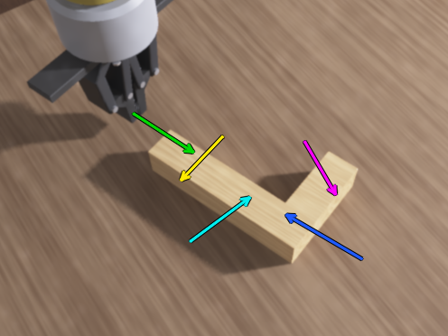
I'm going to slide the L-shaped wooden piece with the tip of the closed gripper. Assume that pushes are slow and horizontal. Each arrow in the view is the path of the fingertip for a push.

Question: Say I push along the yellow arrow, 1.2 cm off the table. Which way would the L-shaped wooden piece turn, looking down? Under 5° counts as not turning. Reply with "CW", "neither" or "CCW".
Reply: CCW
